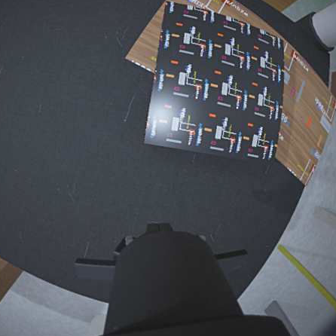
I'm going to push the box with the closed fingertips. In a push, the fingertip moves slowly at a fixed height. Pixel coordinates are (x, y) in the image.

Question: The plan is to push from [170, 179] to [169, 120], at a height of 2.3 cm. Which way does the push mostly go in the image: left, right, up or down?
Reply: up

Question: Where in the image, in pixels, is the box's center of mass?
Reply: [219, 84]

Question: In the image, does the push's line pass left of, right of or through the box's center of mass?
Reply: Left of it

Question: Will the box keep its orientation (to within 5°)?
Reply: No.
